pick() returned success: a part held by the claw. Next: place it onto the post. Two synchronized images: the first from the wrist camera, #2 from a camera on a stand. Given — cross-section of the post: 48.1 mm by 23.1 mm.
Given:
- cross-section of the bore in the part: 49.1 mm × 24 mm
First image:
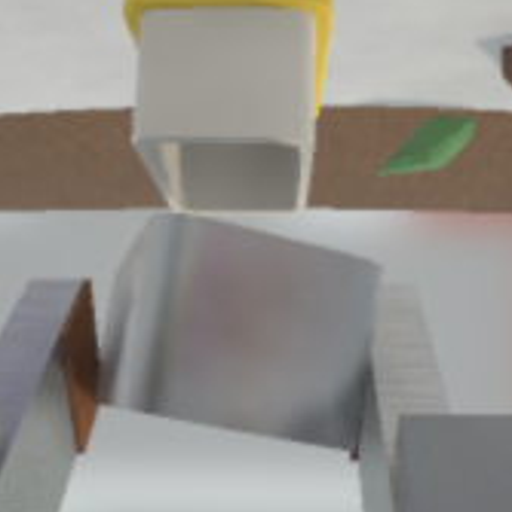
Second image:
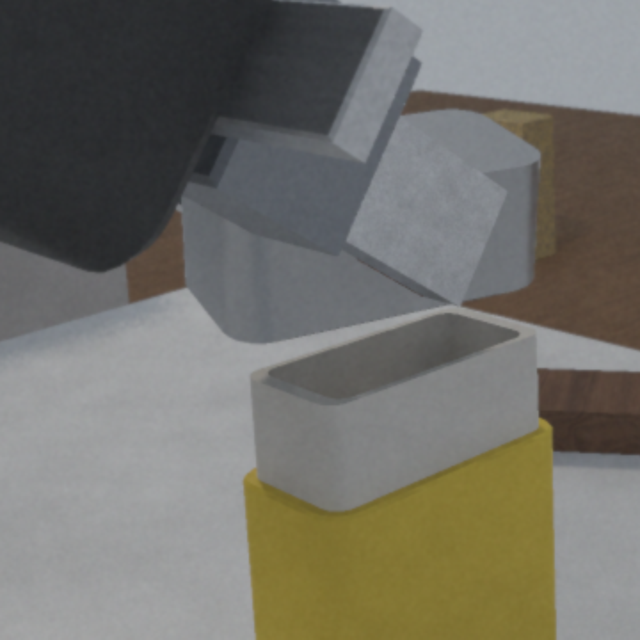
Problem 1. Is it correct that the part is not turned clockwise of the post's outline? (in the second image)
No
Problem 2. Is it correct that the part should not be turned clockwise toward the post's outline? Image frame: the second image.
Yes
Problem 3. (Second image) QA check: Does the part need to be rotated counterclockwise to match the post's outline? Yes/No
Yes
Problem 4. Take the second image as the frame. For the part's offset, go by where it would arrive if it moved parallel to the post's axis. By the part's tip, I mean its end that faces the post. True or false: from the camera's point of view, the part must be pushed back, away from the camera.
True
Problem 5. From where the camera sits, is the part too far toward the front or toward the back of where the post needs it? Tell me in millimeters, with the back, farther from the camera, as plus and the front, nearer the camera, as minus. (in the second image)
-4 mm
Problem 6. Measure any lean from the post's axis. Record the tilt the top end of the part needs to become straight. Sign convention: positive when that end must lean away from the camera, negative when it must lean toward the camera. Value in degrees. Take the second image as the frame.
10°
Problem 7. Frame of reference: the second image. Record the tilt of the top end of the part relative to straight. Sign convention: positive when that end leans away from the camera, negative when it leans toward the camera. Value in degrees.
-10°
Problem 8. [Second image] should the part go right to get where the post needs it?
yes
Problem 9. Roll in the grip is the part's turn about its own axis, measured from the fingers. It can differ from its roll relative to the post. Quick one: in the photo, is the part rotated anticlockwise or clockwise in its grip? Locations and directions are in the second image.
It's rotated clockwise in its grip.
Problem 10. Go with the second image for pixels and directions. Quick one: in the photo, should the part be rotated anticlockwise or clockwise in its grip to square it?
It should be rotated anticlockwise in its grip.
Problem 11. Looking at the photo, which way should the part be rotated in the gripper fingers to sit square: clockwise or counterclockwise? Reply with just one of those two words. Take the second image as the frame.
counterclockwise
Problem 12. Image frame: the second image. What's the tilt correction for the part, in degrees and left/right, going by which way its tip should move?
3° right
